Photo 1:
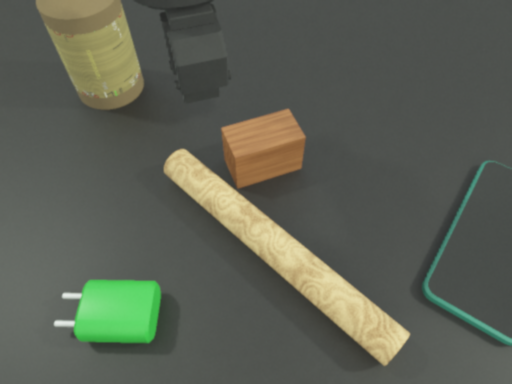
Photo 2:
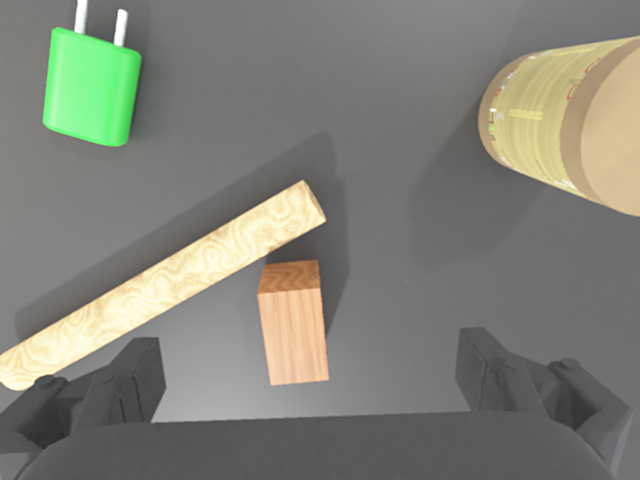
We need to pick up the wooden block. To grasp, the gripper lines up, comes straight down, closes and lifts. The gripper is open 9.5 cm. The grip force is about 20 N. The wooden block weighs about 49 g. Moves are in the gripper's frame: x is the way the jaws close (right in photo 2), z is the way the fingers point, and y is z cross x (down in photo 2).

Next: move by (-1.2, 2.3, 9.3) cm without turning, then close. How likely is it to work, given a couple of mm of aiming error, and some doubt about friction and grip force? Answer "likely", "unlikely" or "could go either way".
could go either way

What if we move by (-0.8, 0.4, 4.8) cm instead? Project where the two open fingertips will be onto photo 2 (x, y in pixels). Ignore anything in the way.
(180, 302) and (401, 296)

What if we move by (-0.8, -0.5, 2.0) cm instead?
(156, 319) and (418, 311)
